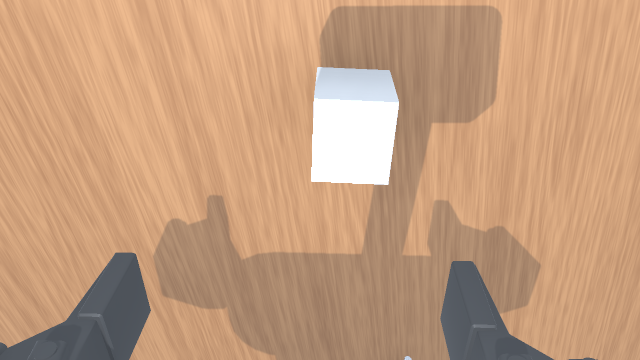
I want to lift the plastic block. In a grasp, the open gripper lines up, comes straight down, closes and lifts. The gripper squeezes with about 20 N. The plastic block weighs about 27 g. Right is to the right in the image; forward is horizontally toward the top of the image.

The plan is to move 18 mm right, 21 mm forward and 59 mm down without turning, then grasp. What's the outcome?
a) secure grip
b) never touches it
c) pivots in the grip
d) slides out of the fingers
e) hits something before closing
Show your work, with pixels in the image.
Open fingertips: (237, 126) and (471, 131)
Their height above the table: 22 mm
Way in: clear.
The fingers overlap it by 11 mm from their tips.
Width at the pads: 28 mm
Once gripped, the pads press on it head-on.
Weight: about 27 g
Center of mass: (351, 124), 1 mm horizontally from the middle of where it's gripped
The pads can hold that.
Answer: a

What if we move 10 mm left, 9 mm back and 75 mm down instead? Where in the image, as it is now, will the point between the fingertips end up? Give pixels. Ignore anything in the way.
(284, 175)

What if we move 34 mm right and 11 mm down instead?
(408, 263)

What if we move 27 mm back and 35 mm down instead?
(303, 272)

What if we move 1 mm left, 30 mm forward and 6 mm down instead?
(286, 189)

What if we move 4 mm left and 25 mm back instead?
(284, 343)

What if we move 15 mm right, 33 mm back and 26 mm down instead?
(343, 301)
